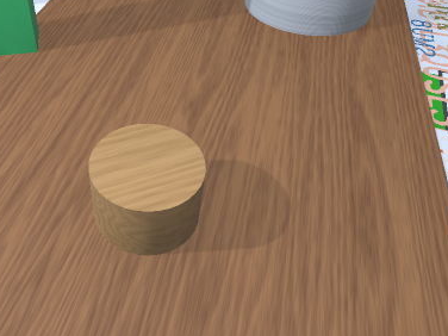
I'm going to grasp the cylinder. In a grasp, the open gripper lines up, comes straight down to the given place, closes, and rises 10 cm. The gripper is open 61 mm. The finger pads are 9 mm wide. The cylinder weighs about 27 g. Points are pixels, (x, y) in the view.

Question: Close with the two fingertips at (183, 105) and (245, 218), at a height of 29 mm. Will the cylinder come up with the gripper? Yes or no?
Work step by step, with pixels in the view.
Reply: Way in: clear.
Between the pads: nothing. They close 1 mm short of it.
Answer: No
